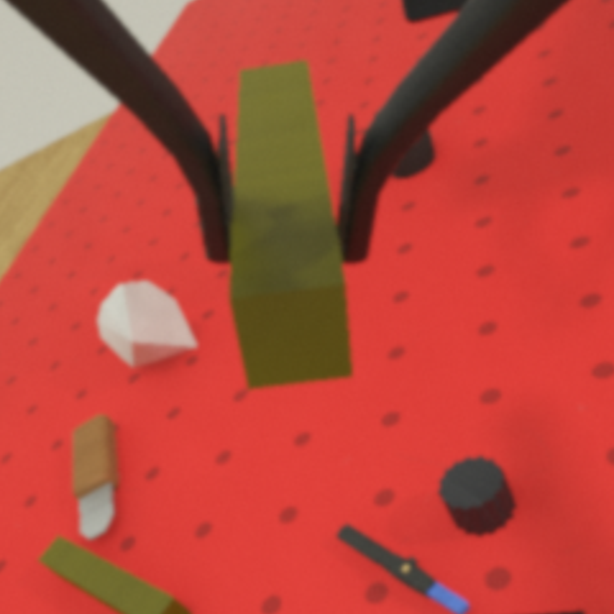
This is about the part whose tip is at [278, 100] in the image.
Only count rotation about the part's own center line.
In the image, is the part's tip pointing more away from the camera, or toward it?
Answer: away

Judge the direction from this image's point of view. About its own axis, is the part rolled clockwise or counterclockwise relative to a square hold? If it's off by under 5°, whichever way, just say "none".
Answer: counterclockwise

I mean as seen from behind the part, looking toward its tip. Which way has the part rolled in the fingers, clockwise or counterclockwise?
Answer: counterclockwise
